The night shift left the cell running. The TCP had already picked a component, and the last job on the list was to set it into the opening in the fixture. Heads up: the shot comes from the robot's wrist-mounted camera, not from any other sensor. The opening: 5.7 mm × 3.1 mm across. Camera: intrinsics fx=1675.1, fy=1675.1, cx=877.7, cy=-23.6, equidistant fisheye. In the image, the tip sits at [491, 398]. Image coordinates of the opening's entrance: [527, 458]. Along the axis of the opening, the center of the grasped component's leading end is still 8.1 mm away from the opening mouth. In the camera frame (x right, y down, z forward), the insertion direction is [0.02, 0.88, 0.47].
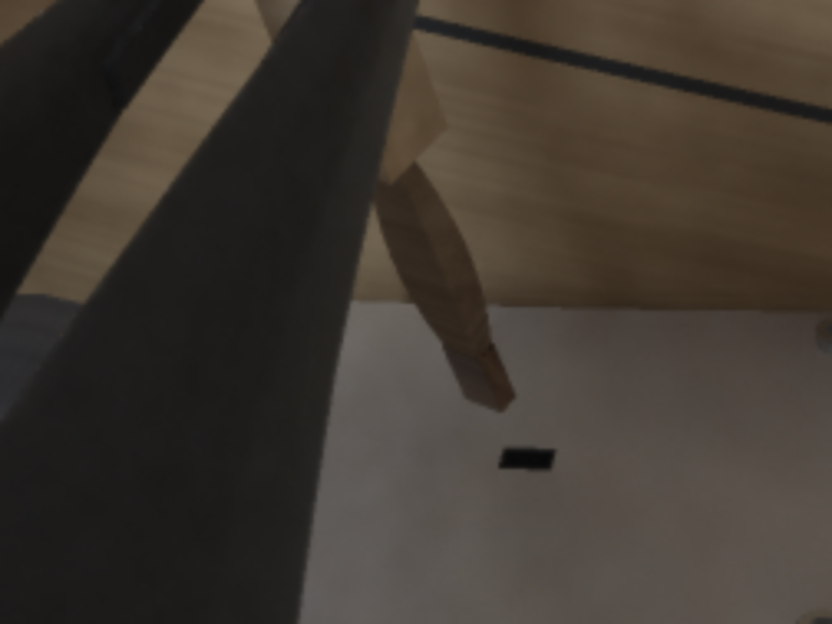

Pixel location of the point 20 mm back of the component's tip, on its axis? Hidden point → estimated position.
[436, 271]

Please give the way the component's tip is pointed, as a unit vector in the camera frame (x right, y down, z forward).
[0.14, 0.82, 0.56]

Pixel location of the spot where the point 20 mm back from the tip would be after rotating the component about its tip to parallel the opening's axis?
[463, 257]

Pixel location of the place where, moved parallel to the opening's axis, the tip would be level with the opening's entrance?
[502, 450]

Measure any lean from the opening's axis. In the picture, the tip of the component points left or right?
right

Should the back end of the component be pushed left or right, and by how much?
Right, 9°

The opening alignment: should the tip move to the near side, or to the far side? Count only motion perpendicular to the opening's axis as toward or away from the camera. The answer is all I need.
near side

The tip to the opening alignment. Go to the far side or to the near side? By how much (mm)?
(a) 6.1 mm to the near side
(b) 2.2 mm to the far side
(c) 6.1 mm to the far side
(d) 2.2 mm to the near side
d

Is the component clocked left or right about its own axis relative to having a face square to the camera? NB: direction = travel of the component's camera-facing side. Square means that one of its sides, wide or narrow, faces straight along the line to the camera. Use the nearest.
right

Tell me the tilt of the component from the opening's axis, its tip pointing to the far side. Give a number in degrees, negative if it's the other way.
4

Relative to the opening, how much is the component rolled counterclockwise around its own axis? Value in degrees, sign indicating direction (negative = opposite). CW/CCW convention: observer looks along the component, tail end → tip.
-27

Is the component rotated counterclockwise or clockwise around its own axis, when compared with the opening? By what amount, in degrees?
27 deg clockwise
